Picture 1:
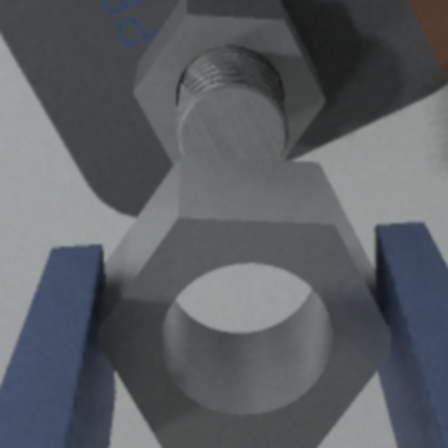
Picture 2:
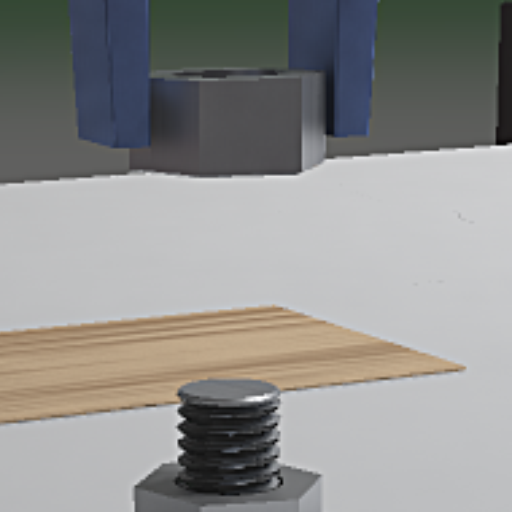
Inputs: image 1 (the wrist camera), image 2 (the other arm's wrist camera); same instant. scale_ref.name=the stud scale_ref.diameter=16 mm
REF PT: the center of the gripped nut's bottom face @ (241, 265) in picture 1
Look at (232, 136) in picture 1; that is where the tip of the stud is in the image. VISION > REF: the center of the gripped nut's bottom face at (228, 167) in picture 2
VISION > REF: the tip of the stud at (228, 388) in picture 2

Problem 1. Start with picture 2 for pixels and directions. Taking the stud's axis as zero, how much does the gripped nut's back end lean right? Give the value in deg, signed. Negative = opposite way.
0

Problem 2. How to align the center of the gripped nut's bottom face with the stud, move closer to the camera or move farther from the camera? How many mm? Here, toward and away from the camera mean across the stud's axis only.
0 mm

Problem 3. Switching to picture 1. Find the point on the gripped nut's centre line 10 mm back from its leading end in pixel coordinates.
(245, 318)

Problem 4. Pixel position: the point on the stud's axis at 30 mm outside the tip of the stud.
(240, 248)

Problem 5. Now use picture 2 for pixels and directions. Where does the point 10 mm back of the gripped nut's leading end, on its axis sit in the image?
(228, 98)

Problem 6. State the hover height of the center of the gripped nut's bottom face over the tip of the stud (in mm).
33 mm

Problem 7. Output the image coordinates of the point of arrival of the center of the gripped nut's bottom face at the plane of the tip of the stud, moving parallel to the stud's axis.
(228, 387)

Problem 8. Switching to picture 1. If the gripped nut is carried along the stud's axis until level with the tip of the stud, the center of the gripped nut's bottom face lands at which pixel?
(233, 138)
